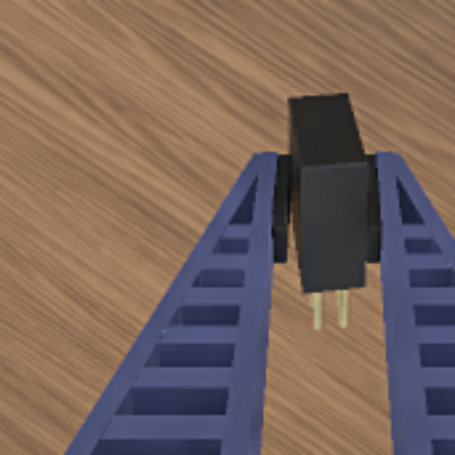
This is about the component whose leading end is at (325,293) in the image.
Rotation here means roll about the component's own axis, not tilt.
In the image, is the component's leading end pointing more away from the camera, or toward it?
away
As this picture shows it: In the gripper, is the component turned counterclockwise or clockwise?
counterclockwise
